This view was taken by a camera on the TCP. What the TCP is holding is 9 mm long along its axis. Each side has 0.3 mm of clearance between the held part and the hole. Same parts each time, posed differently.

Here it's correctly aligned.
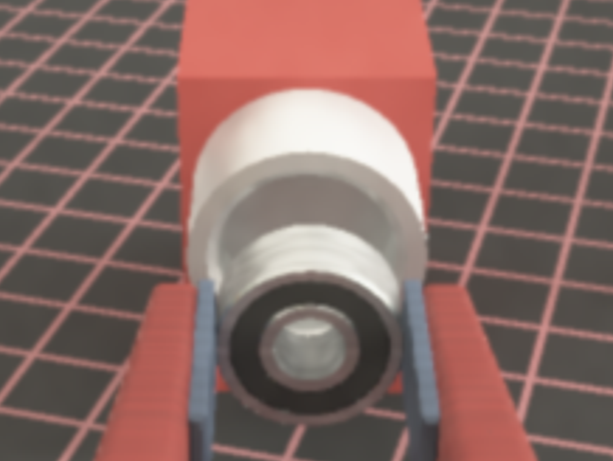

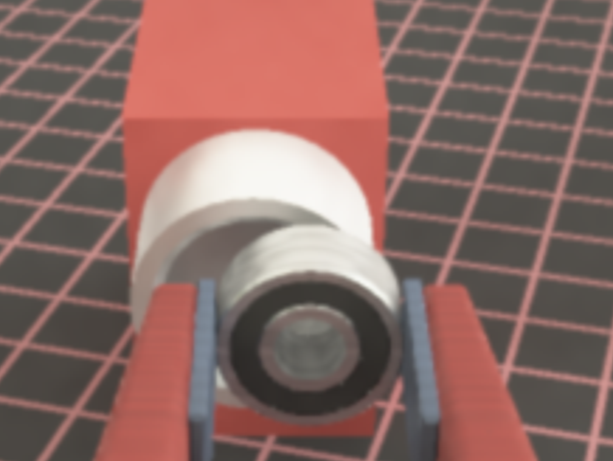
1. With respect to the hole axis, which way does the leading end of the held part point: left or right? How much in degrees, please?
0°
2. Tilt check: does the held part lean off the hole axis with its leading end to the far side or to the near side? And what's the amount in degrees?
0°

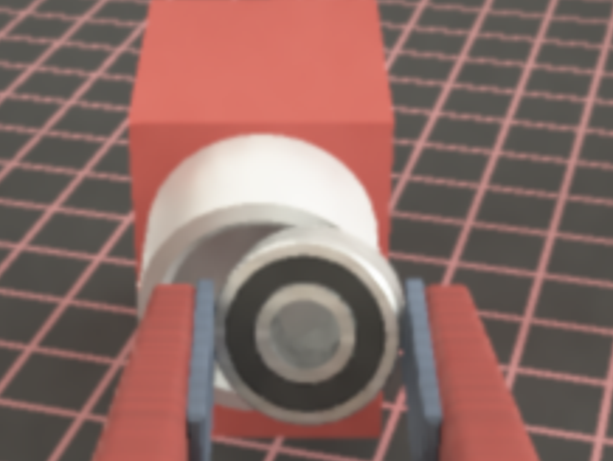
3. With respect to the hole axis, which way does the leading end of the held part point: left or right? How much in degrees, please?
right, 8°
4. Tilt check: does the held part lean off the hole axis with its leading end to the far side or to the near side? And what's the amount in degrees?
far side, 19°

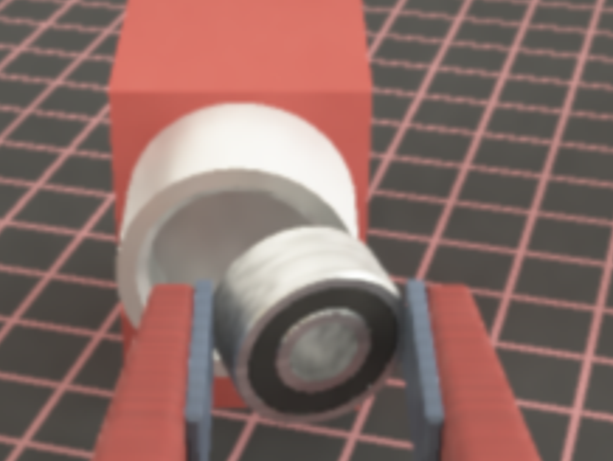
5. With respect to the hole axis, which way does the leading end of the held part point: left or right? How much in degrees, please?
left, 20°
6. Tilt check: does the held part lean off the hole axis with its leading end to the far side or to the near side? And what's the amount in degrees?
near side, 6°

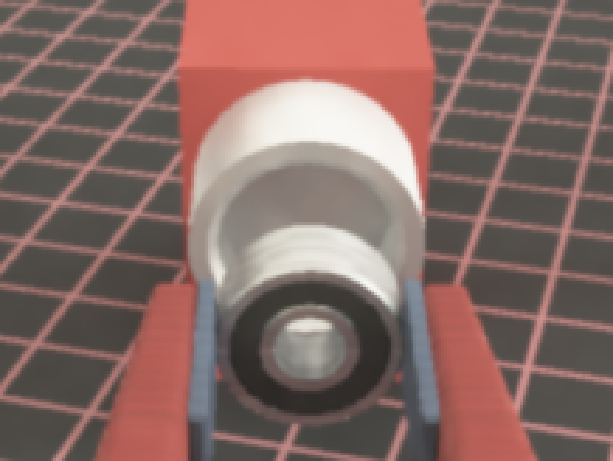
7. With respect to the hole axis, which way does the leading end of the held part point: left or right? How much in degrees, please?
0°
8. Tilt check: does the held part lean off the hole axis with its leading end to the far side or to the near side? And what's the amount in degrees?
0°

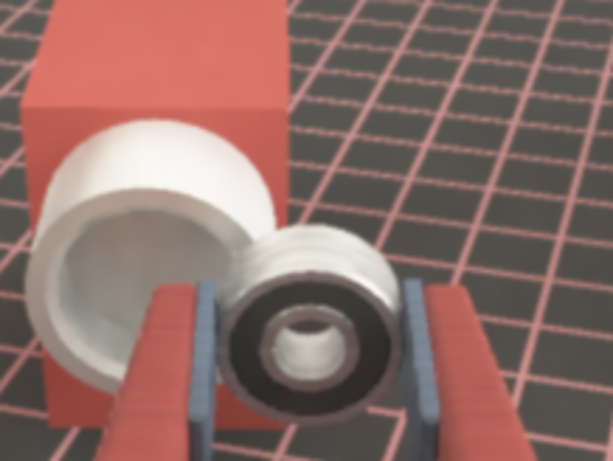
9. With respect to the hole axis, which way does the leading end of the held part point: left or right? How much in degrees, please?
0°
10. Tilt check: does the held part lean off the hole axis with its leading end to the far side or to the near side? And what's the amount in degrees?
0°

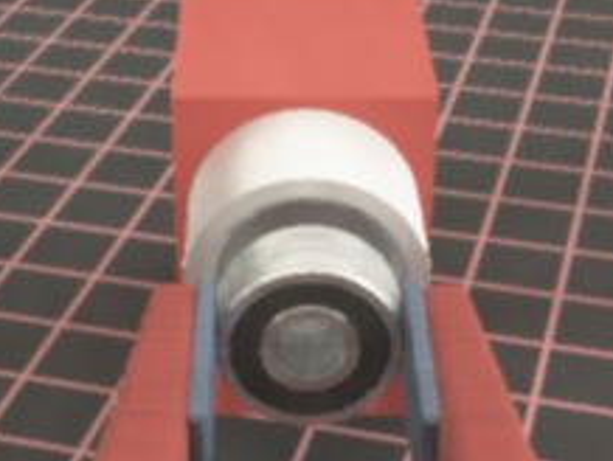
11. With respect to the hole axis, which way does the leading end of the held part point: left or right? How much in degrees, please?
0°
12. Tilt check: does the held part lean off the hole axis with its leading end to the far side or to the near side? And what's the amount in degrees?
0°

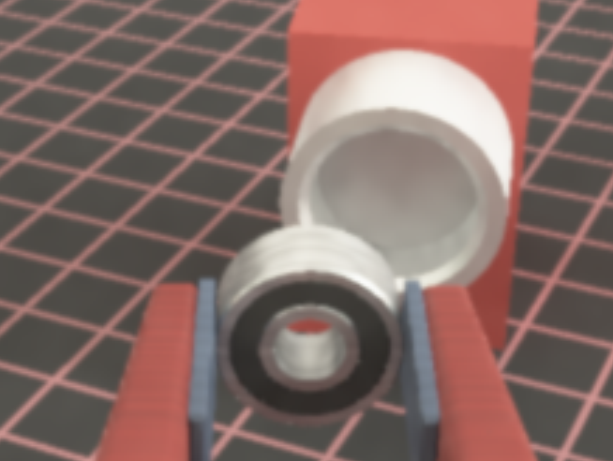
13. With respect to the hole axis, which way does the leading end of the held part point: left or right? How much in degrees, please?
left, 9°
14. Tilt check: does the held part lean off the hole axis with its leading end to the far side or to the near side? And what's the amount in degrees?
far side, 2°
